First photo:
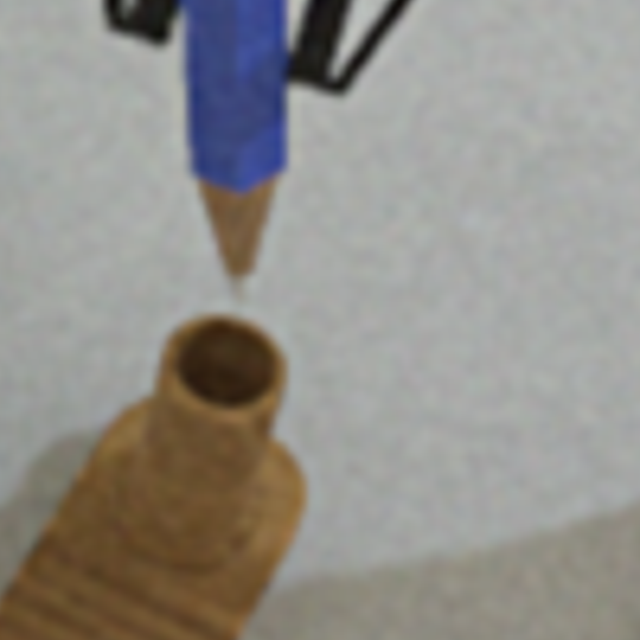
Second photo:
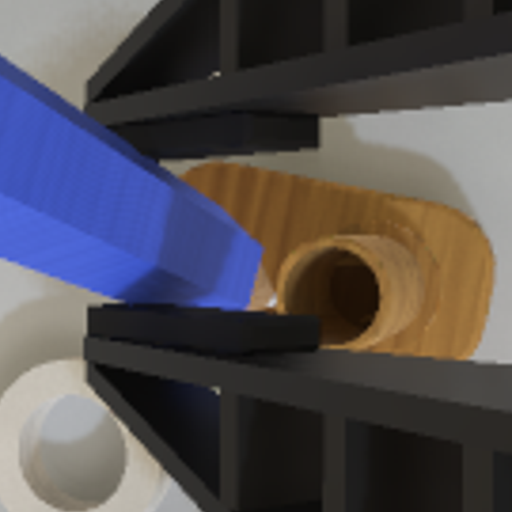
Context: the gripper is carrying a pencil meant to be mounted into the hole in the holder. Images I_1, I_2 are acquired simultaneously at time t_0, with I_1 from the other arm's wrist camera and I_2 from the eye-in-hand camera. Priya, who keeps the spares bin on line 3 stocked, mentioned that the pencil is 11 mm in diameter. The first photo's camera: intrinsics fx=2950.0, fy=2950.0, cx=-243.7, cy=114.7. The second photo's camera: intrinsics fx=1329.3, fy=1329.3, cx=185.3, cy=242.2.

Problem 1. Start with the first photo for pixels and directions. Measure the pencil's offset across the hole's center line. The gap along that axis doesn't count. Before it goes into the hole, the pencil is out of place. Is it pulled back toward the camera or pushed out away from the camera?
Pulled back
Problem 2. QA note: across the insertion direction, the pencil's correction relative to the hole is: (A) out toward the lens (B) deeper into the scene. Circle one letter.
B
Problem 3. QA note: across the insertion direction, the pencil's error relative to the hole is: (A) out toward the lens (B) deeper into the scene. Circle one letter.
A
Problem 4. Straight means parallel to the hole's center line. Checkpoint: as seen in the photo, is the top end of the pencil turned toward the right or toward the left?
left
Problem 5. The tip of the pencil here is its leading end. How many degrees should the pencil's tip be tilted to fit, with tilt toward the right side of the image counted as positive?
-10°
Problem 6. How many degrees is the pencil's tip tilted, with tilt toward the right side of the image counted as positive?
10°
